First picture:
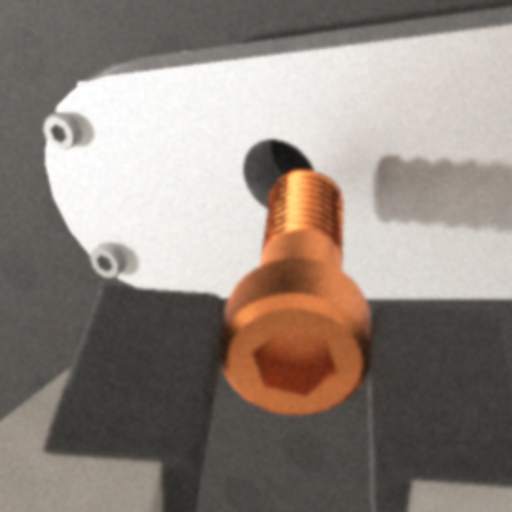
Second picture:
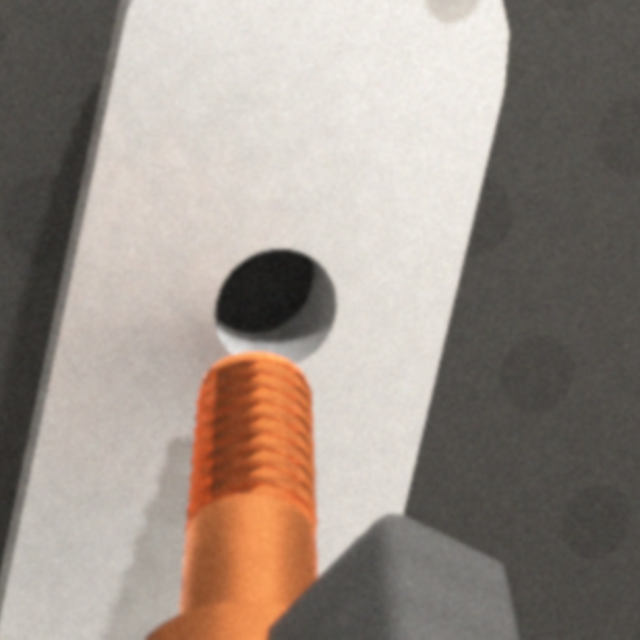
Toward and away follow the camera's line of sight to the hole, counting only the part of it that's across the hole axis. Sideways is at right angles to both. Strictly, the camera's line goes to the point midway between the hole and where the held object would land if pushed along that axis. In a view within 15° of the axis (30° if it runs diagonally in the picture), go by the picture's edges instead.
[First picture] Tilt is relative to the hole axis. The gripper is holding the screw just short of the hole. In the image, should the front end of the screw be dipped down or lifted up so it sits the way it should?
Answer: down
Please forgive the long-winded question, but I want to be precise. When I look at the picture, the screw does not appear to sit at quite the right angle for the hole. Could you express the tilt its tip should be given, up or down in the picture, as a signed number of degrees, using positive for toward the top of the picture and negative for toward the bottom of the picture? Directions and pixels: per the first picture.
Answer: -18°
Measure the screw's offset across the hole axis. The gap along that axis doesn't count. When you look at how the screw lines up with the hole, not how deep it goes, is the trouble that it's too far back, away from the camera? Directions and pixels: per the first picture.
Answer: No
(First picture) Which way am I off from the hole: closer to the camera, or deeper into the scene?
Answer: Closer to the camera.
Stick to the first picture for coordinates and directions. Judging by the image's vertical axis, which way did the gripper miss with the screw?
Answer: Down
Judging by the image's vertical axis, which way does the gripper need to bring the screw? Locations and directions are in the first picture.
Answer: Up
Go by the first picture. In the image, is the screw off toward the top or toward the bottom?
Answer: Bottom
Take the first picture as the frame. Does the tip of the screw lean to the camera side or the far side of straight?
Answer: It leans to the far side, by 14°.
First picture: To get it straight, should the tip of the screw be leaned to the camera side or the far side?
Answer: Lean it 14° to the camera side.
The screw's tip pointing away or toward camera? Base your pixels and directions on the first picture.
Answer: away
